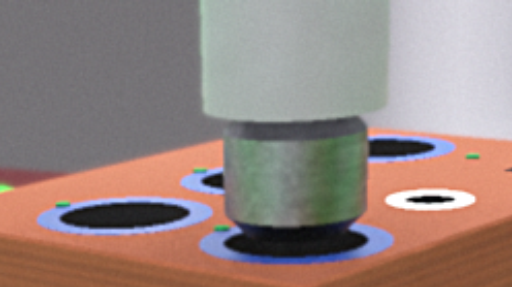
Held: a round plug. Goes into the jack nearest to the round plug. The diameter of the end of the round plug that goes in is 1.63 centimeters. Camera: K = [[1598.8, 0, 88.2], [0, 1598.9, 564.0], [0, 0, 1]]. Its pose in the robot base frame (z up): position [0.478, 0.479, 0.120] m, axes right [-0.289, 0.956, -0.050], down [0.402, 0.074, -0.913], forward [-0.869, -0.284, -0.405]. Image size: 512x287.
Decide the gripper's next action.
It's lined up and straight, so push it straight in.
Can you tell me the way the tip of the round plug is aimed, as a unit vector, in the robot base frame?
[0.00, 0.00, -1.00]
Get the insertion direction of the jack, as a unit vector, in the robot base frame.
[0.00, 0.00, -1.00]
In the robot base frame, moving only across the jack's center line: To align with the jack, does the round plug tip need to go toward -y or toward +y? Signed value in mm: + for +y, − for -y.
0.0
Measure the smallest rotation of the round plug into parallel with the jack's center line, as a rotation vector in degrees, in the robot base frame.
[0, 0, 0]
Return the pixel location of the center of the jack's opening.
(295, 241)
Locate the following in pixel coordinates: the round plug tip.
(295, 231)
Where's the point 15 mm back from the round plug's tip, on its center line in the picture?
(295, 97)
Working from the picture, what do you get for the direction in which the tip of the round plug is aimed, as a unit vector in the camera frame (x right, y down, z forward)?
[0.05, 0.91, 0.41]
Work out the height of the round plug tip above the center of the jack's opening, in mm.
1.2 mm
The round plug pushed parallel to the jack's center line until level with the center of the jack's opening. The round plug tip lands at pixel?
(295, 241)
